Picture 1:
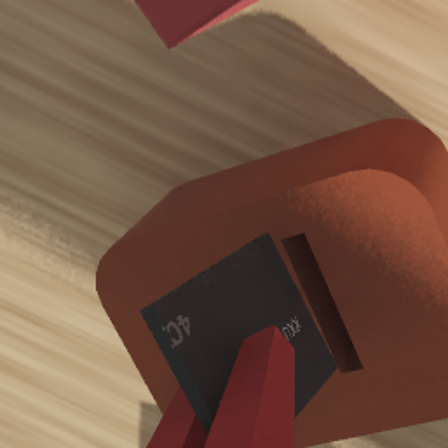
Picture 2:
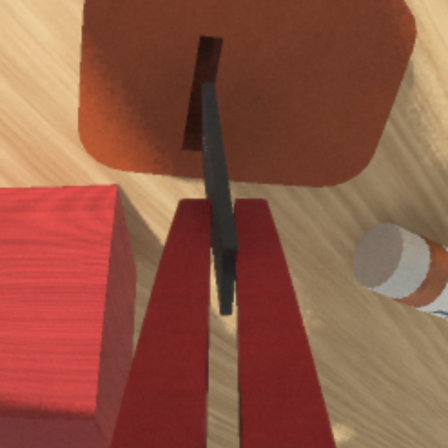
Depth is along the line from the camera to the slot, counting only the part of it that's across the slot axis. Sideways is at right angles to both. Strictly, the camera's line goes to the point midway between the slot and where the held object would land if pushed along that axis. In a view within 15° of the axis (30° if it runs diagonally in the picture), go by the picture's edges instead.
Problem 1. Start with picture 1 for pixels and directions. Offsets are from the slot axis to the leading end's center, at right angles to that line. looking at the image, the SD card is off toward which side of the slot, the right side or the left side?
the left side
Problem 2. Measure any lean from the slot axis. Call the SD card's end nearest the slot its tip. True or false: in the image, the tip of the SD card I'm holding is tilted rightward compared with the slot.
True
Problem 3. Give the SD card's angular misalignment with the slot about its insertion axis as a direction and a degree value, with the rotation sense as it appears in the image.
anticlockwise 9 deg
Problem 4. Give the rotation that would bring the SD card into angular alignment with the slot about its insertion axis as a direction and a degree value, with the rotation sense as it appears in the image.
clockwise 9 deg
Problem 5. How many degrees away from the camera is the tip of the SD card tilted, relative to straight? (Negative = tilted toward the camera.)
4°
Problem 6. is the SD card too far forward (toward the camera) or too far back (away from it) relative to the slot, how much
too far forward, 1.5 mm
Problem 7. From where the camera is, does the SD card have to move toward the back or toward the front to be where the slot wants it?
back
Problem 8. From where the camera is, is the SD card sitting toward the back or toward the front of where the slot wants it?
front
